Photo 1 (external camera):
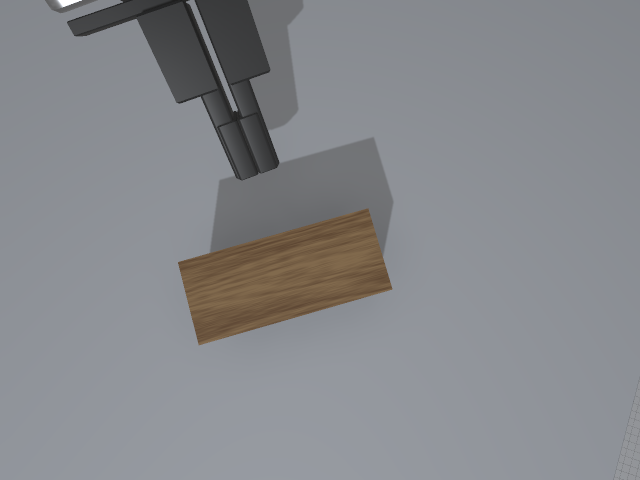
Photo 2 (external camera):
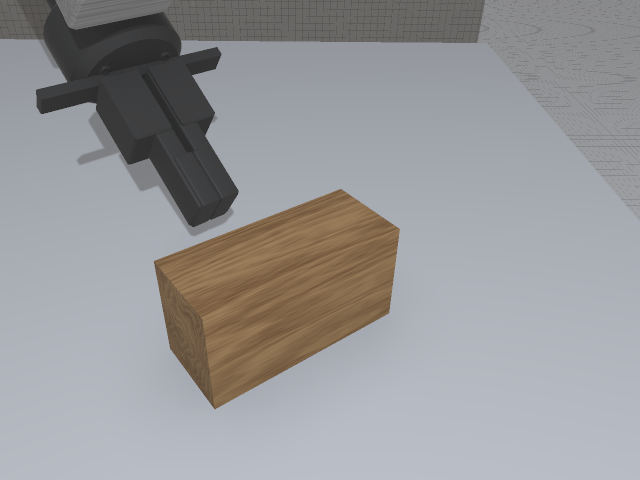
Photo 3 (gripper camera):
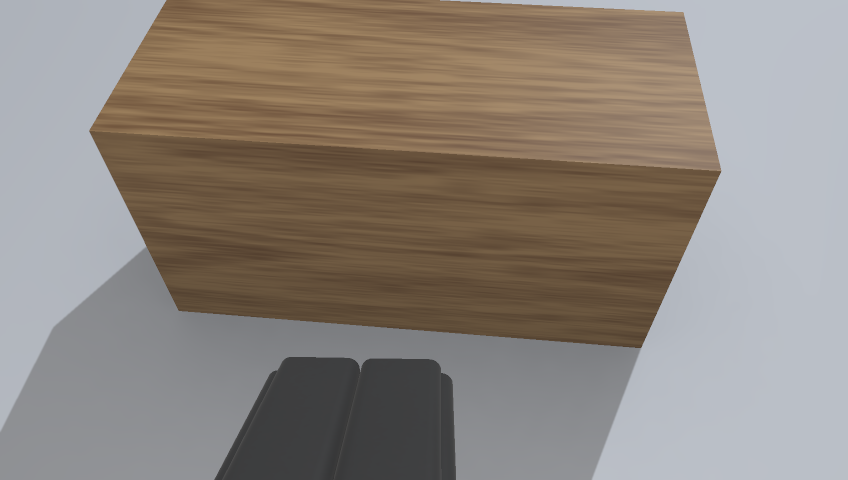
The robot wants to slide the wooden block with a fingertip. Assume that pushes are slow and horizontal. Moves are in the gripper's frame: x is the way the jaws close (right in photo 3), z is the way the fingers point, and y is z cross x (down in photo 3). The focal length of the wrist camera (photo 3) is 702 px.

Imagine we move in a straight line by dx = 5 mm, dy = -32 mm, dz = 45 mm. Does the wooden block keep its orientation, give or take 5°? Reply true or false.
true
